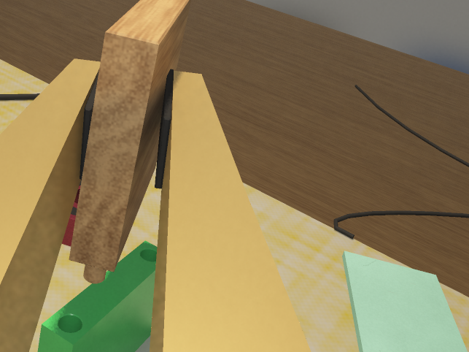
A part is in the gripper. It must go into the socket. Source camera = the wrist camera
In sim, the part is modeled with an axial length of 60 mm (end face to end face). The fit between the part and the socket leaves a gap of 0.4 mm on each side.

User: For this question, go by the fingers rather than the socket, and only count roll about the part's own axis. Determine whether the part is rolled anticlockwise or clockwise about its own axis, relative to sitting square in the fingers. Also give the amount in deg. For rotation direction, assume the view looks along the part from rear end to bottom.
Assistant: Clockwise, 8°

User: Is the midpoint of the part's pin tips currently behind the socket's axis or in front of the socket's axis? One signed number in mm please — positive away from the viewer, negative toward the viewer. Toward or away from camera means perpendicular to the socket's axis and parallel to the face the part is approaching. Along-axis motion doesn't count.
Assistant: -0.1

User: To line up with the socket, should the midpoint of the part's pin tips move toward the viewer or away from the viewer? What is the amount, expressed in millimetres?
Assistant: Away, 0.1 mm

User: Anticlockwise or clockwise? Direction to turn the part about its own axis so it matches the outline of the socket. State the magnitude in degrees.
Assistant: Clockwise, 21°

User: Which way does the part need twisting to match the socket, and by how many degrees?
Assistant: Clockwise, 21°
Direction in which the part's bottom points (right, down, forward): [-0.19, 0.90, 0.38]

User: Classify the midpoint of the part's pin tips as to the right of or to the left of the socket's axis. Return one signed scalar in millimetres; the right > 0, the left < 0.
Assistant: -2.8
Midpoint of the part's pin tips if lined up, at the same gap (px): (124, 235)
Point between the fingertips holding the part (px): (135, 95)
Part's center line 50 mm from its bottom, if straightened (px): (148, 51)
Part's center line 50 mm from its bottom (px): (148, 51)
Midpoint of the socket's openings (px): (114, 285)
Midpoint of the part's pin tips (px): (113, 233)
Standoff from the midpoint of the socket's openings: 16.4 mm
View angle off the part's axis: 55°
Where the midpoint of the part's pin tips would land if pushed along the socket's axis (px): (103, 284)
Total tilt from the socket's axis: 0°
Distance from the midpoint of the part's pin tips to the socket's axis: 2.8 mm
